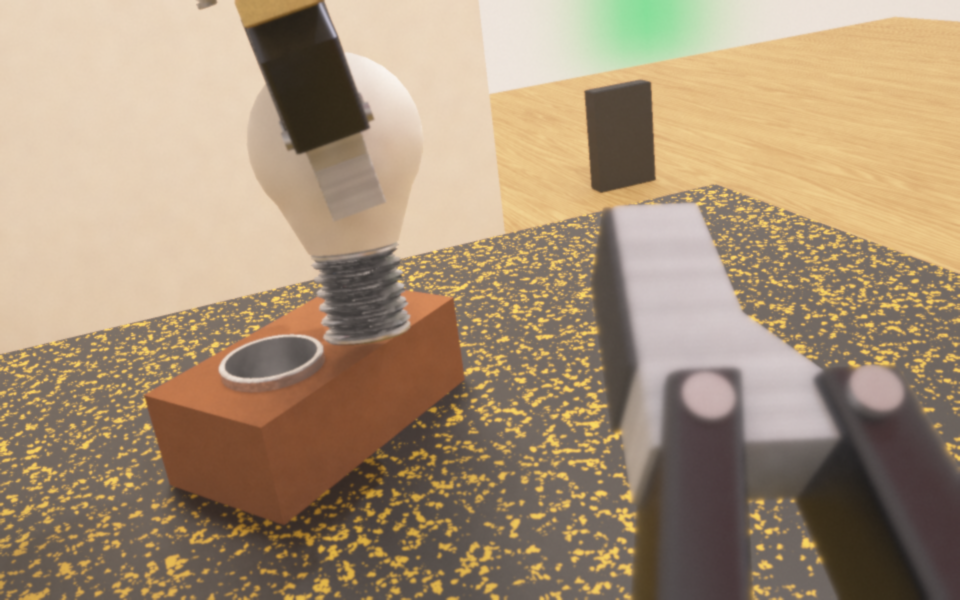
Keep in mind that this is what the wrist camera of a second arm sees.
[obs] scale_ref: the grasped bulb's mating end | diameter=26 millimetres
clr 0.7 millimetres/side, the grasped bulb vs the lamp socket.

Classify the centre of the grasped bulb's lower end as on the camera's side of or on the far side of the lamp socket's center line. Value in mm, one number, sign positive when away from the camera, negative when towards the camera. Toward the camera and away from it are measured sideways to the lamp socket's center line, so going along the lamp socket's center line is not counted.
-8
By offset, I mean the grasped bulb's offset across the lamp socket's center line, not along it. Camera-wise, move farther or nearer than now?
Farther
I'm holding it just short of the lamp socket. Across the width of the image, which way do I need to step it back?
To the left.
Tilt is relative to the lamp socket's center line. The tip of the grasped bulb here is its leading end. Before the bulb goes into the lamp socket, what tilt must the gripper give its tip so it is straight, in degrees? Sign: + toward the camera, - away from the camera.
-11°
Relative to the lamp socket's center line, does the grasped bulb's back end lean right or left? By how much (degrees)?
1° right
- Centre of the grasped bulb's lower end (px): (368, 334)
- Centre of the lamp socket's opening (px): (271, 356)
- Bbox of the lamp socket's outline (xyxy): [224, 336, 317, 378]
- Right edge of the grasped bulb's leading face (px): (408, 326)
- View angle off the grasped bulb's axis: 77°
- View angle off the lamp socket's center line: 66°
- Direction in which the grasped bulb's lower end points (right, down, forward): [0.14, 0.97, 0.20]
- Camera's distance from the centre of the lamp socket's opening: 28.2 cm
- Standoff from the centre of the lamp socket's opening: 4 mm
